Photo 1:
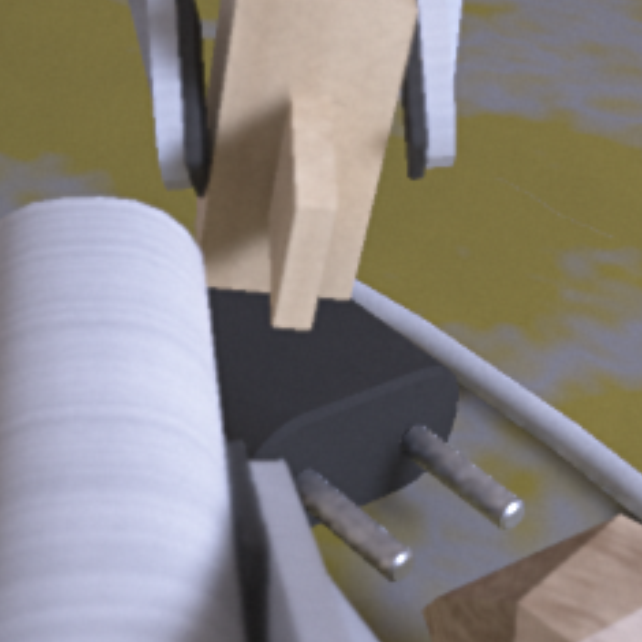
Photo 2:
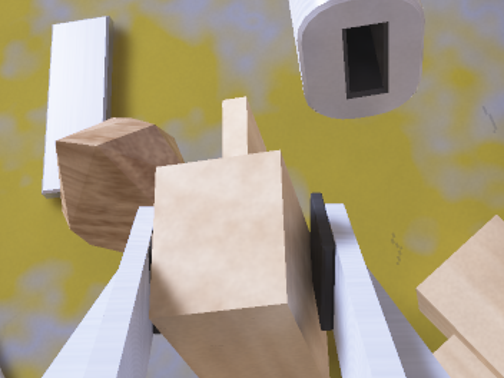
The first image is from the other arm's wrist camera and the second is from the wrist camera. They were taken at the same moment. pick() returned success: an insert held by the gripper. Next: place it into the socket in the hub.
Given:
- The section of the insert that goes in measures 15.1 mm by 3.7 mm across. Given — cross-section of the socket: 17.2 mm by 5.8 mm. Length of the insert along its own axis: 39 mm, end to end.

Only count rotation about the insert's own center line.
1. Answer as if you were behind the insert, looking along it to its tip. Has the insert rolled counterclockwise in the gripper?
Yes
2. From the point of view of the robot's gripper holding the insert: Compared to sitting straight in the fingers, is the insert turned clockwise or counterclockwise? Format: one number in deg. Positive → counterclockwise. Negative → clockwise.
13
